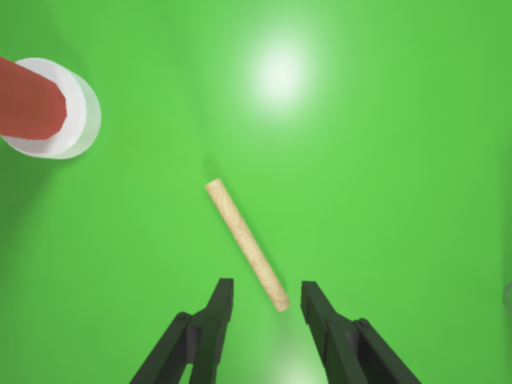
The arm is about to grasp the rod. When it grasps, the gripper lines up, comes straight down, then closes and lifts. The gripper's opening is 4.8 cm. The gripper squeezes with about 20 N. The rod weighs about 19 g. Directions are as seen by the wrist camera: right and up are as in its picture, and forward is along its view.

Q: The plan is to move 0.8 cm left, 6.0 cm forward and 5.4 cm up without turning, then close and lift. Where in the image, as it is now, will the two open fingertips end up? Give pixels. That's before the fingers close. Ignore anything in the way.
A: (233, 209) and (279, 210)

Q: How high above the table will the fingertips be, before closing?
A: 0.4 cm

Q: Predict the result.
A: A finger hits the rod on the way in.
